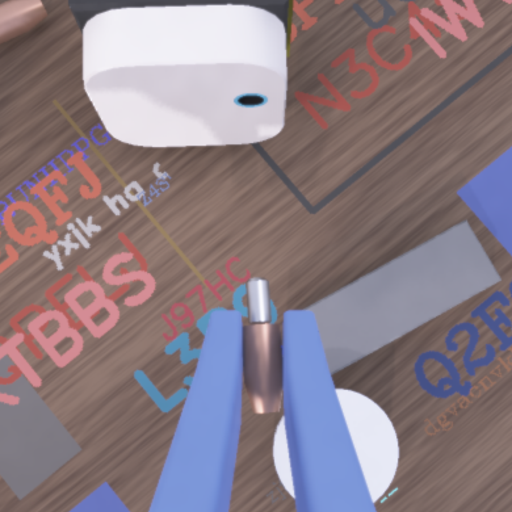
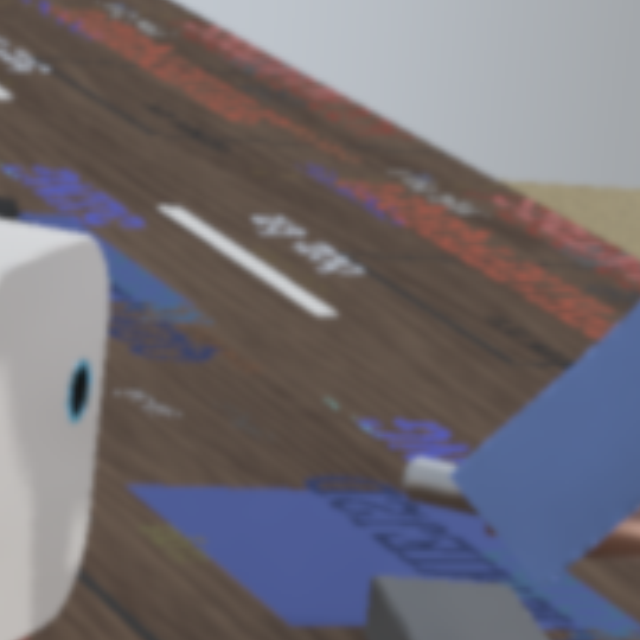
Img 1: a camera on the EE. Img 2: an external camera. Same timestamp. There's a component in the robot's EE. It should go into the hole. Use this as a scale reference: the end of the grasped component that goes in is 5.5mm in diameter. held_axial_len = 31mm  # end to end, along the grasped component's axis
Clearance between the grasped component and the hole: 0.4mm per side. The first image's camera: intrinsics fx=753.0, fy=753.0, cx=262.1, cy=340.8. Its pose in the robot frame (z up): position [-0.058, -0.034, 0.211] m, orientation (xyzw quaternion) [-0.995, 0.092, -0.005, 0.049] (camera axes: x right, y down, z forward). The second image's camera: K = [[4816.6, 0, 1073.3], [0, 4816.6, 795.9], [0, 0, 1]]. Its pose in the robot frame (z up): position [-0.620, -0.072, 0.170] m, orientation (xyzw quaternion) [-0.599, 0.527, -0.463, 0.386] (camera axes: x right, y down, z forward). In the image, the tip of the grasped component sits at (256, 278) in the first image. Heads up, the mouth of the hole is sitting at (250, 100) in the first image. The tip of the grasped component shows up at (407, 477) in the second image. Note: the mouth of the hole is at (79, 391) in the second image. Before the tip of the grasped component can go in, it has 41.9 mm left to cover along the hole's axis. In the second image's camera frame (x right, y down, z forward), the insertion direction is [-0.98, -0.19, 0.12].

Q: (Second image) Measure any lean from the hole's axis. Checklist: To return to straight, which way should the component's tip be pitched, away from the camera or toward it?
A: The tip should be pitched 3° away from the camera.

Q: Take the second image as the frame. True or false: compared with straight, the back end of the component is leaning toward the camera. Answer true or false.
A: false
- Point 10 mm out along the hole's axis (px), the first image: (252, 141)
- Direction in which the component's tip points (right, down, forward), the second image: [-0.97, -0.23, 0.07]
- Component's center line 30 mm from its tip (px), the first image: (266, 407)

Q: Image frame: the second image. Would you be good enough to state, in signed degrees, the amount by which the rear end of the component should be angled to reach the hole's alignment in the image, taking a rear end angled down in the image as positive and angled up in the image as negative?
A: -2°
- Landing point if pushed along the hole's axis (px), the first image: (251, 105)
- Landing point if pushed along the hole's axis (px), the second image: (76, 415)
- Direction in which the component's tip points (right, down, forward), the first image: [-0.07, -1.00, 0.05]
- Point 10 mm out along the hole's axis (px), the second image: (157, 405)
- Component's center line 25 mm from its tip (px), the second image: (608, 523)

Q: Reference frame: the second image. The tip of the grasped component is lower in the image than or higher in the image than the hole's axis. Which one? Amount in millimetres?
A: Lower, 3 mm

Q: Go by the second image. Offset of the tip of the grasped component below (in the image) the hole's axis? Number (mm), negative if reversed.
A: 3

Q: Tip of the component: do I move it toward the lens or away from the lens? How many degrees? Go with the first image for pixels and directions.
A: Away from the lens, 3°
